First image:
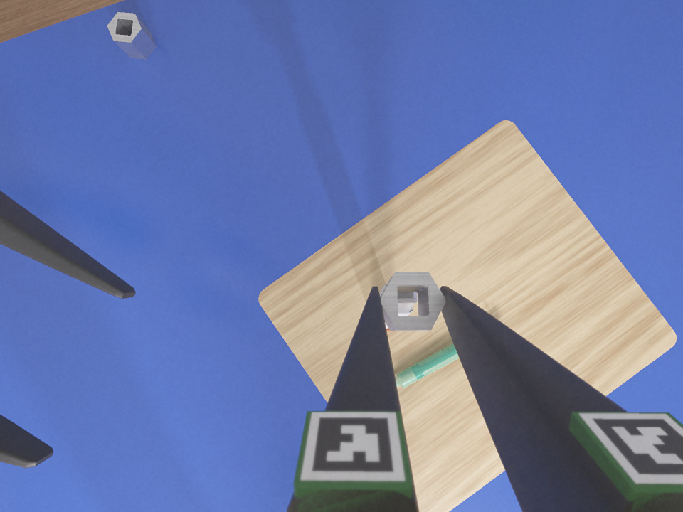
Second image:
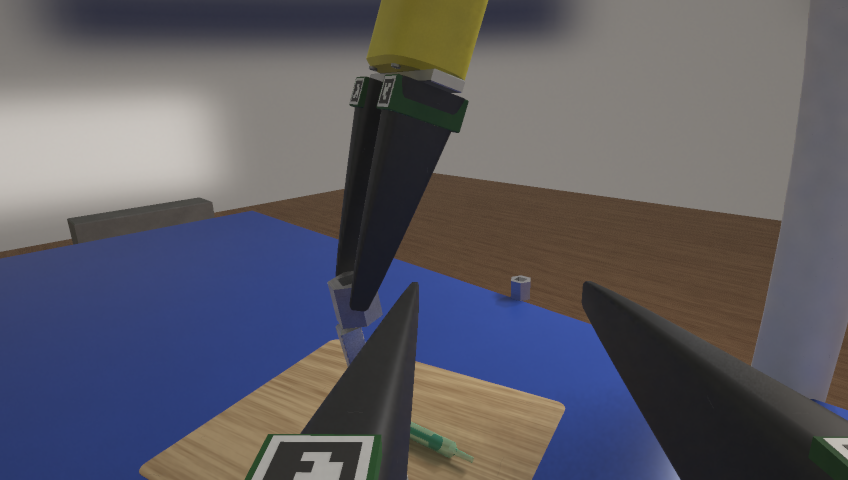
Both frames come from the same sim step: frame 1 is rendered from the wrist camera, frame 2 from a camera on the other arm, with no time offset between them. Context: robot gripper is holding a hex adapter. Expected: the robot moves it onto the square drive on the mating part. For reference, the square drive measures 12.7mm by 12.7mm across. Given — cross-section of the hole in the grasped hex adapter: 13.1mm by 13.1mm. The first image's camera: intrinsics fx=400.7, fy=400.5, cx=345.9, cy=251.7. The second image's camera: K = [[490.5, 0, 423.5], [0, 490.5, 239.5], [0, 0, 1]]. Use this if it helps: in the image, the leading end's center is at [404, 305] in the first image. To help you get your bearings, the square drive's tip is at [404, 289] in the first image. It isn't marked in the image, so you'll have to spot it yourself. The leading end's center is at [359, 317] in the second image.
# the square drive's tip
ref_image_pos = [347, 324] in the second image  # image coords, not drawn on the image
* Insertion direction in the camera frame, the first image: [0.02, 0.26, 0.97]
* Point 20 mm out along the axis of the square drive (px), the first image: [409, 281]
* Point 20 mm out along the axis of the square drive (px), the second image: [338, 294]
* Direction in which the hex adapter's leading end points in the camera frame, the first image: [0.00, 0.21, 0.98]
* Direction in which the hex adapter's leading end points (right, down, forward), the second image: [0.16, 0.93, 0.33]

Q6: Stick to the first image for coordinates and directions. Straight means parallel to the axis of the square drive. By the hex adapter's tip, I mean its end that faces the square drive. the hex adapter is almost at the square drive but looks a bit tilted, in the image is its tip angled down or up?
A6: its tip is angled up.
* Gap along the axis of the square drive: 0.1 cm

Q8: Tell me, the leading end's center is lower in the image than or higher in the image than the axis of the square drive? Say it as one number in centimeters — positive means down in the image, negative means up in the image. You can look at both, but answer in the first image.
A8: 0.8

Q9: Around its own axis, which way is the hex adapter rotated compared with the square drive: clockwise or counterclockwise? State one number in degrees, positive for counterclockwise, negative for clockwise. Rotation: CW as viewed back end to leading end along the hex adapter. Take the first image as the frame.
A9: 0
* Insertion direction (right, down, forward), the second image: [0.20, 0.91, 0.36]
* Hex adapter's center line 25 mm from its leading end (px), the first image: [413, 300]
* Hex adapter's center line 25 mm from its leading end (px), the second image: [350, 279]
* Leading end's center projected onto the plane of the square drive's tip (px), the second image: [360, 319]
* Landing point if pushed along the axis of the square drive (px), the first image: [404, 305]

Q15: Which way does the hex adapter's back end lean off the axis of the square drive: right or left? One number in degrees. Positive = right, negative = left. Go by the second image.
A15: 2

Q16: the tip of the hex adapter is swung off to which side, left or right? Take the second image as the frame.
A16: left
